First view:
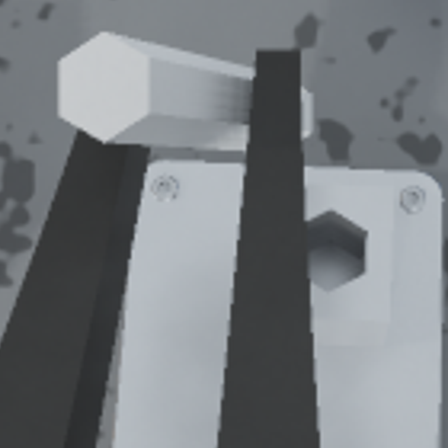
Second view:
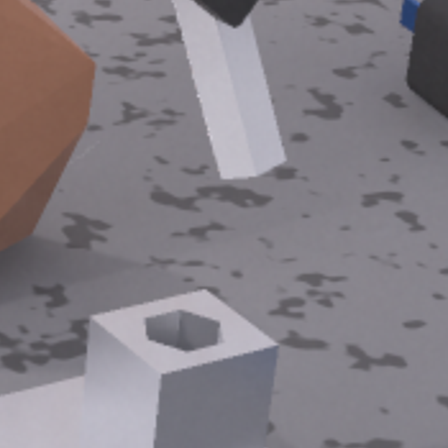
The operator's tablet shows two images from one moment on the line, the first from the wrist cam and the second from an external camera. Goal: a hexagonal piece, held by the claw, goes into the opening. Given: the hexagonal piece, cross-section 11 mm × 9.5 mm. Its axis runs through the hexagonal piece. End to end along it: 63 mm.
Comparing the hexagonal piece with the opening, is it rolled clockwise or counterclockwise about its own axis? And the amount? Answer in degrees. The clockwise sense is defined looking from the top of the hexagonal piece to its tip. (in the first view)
2° counterclockwise
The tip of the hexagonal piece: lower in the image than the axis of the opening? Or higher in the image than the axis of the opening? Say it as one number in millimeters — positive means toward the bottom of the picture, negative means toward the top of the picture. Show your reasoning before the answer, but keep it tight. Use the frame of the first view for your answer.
Tip at (279, 113), opening at (329, 250)
Gap along the axis ≈ 20.2 mm
Pushed straight in, it lands at (282, 152)
Its miss has a component of 97.7 px toward the top of the picture
Scale that way ≈ 6.45 px/mm
Offset = 97.7 / 6.45 = 15.1 mm
Answer: -15.1
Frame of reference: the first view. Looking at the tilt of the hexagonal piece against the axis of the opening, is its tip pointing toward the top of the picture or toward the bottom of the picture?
Up
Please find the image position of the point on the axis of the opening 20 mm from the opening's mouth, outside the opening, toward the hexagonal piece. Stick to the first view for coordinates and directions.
(330, 220)
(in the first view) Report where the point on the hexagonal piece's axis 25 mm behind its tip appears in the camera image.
(223, 105)
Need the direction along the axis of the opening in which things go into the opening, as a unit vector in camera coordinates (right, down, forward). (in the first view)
[0.00, 0.31, 0.95]
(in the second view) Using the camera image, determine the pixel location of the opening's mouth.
(183, 330)
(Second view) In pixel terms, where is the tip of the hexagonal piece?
(251, 163)
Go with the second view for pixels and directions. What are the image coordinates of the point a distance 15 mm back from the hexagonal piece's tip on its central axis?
(226, 67)
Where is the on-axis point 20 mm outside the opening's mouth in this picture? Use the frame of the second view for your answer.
(197, 204)
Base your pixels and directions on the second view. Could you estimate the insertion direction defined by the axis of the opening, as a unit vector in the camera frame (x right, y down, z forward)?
[-0.06, 0.83, 0.56]
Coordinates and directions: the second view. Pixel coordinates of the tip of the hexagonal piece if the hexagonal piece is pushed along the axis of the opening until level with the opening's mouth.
(236, 287)
